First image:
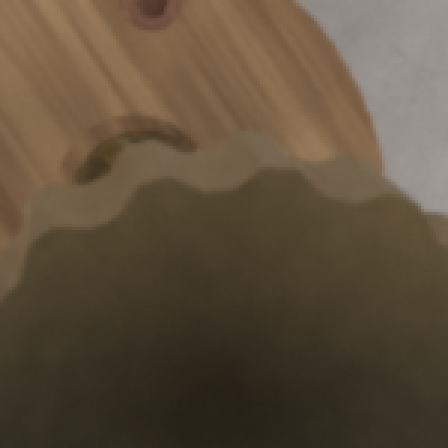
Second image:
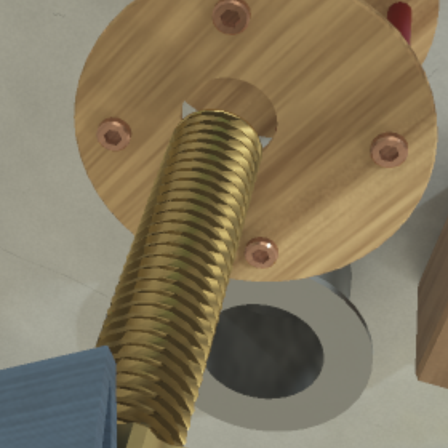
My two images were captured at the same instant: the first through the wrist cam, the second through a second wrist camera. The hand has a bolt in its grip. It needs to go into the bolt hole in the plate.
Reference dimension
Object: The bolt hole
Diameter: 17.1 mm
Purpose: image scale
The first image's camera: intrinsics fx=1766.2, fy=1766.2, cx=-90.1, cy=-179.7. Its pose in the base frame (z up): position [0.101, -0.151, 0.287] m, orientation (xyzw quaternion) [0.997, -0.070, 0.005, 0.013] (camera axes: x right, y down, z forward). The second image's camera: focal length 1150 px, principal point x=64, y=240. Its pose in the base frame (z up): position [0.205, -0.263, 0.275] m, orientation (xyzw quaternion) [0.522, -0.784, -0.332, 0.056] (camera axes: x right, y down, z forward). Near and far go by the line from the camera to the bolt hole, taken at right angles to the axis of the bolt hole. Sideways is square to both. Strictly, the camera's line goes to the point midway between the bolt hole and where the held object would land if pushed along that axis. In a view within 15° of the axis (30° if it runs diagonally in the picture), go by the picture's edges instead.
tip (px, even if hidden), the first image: x=143, y=203
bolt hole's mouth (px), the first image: x=133, y=193
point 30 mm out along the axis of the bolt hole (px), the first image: x=179, y=272
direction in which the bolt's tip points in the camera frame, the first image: [0.07, 0.02, 1.00]
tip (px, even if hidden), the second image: x=217, y=144
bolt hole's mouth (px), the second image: x=228, y=121
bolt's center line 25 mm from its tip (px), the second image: x=187, y=238
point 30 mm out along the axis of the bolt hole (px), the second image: x=199, y=216
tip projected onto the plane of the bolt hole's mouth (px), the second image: x=223, y=121
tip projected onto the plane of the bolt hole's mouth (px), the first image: x=133, y=186

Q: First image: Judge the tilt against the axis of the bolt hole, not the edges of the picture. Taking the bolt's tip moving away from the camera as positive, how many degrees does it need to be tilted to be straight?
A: -5°

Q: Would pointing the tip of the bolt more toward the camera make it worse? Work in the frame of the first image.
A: No

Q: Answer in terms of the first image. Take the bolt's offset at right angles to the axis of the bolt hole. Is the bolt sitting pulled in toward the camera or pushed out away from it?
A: Pulled in toward the camera, 0.7 mm.

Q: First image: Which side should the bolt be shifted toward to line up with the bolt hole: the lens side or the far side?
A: the far side

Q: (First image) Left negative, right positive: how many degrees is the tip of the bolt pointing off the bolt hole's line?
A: 2°

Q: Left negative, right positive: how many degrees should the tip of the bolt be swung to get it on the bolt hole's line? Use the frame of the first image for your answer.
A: -2°

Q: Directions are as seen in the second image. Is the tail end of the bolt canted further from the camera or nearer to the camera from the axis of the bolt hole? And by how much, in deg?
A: 5 degrees further

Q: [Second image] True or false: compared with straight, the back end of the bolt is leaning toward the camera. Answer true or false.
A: false

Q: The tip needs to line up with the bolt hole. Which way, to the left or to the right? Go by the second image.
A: right

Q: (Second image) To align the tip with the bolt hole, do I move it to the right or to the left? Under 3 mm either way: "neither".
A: neither
